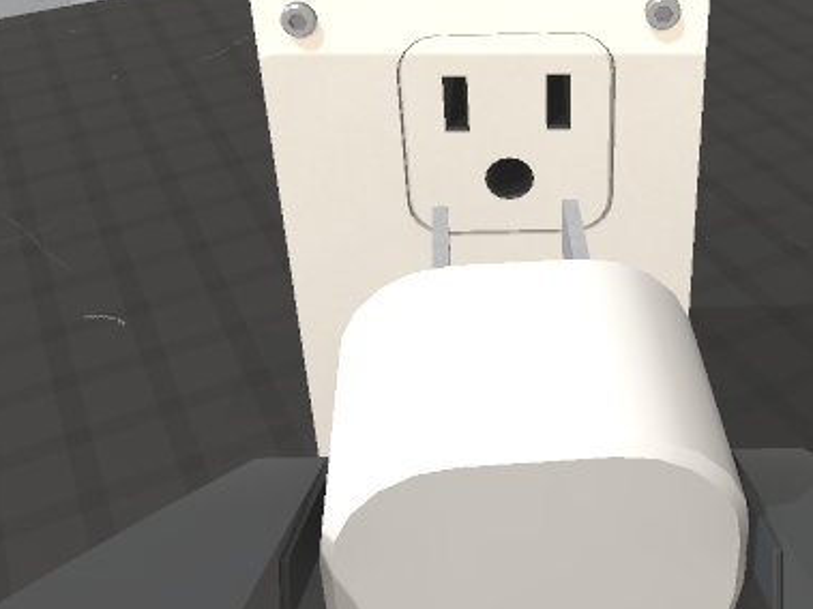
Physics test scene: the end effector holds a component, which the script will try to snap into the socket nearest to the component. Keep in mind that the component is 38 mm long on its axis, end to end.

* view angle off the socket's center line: 30°
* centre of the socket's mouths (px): (508, 139)
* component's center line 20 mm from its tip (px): (520, 406)
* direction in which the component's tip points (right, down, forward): [-0.08, -0.50, 0.86]
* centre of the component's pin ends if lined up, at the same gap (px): (507, 290)
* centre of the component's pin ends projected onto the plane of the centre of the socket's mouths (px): (508, 121)
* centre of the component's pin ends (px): (506, 269)
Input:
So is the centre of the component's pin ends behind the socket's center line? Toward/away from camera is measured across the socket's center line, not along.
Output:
no
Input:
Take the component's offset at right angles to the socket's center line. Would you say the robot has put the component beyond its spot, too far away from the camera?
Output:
No
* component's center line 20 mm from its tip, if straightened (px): (505, 407)
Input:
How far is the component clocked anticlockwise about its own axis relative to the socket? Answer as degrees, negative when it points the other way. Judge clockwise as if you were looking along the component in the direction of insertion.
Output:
0
